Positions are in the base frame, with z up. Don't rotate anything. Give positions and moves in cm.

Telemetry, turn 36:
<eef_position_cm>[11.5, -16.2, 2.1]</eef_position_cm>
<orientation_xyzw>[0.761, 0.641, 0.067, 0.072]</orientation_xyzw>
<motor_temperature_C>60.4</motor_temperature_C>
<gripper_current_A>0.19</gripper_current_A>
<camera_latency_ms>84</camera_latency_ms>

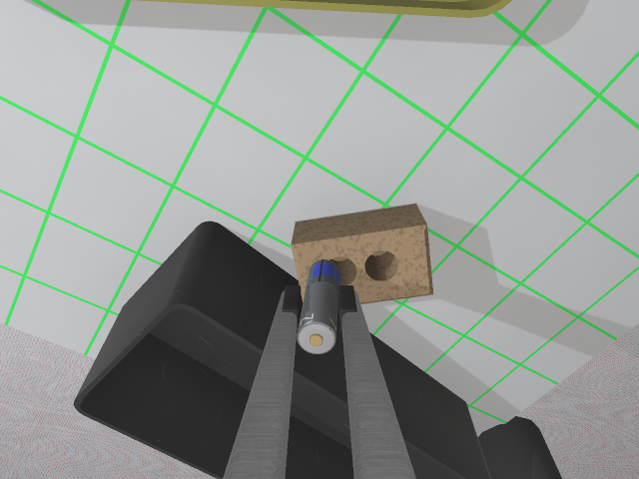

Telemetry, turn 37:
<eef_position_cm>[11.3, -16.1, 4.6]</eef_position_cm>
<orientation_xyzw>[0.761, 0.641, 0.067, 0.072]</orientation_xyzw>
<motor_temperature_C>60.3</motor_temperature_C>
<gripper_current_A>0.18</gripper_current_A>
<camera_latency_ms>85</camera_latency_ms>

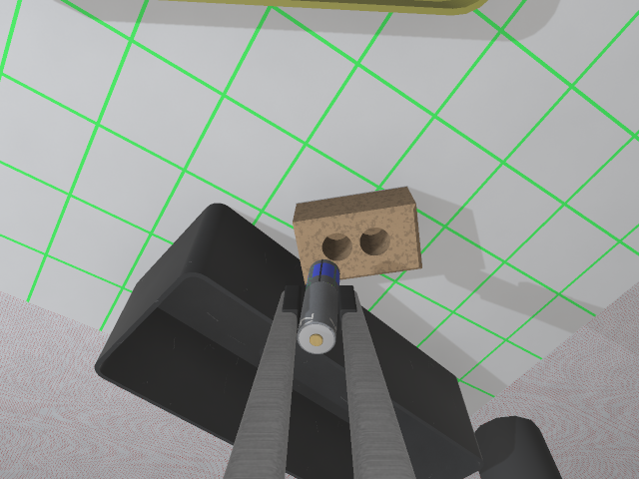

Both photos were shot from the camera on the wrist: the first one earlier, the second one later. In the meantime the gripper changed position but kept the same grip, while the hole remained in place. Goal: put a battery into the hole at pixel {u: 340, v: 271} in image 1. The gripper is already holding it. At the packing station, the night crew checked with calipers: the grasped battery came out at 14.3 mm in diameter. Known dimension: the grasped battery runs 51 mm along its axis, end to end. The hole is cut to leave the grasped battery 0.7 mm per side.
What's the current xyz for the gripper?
[11.3, -16.1, 4.6]

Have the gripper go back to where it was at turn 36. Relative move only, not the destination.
[0.2, -0.1, -2.5]
